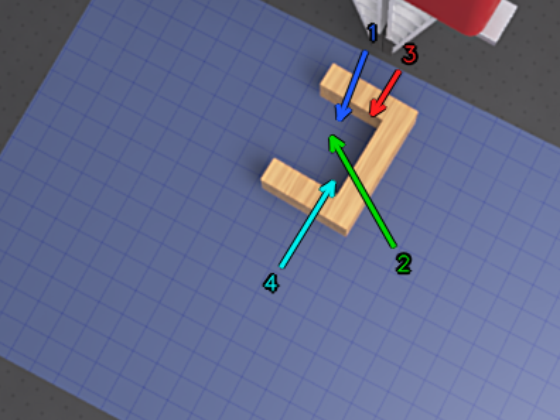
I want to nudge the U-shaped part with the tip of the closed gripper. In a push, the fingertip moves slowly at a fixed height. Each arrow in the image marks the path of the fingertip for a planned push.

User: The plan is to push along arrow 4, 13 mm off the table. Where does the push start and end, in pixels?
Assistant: From (281, 266) to (332, 182)

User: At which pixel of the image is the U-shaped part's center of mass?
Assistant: (349, 156)

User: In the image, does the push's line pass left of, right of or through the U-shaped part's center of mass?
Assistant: Through it

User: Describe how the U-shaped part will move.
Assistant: It slides along with almost no turn.
